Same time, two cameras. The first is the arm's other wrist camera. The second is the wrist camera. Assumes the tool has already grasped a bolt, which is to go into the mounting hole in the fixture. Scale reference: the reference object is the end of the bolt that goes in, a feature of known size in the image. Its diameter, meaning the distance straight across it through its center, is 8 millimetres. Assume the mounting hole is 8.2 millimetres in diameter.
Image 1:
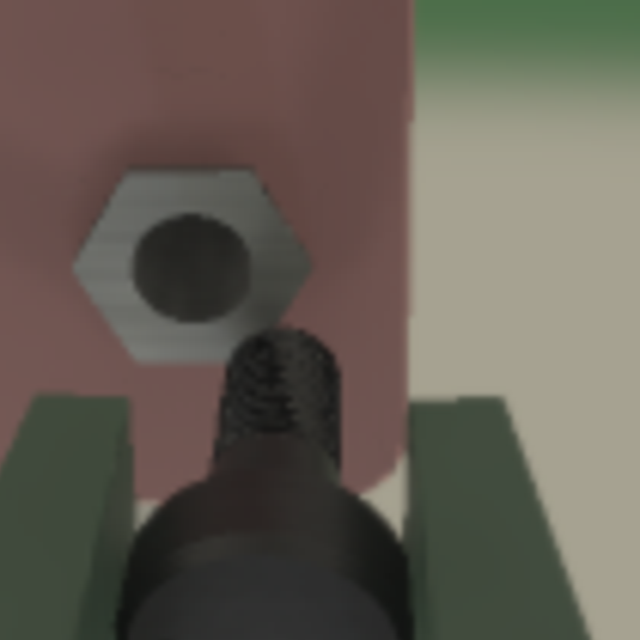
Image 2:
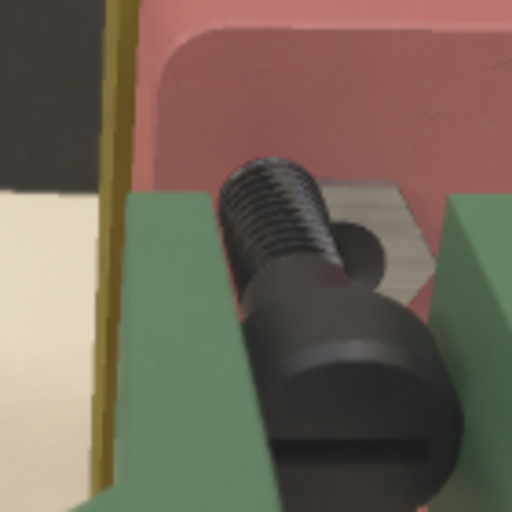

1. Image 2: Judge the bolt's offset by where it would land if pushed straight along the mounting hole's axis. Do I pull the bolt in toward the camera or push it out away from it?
Push it out away from the camera, 8 mm.
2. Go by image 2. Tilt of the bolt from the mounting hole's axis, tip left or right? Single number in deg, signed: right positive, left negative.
-2
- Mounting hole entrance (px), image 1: (191, 269)
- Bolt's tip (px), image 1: (282, 374)
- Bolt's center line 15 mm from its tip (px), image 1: (274, 494)
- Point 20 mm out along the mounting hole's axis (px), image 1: (175, 416)
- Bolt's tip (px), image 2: (267, 201)
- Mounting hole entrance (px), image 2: (333, 266)
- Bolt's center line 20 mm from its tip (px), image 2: (312, 350)
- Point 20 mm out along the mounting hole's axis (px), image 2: (373, 418)
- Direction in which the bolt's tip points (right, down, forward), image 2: [-0.03, -0.54, 0.84]
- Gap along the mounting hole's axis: 2 mm
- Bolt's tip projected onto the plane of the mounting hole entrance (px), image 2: (264, 187)
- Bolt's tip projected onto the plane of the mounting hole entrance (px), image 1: (282, 360)
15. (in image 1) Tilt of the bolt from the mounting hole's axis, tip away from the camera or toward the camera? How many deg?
0 degrees
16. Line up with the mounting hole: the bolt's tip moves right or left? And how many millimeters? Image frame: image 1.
6 mm left
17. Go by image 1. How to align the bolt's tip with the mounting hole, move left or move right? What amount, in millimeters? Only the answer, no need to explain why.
6 mm left
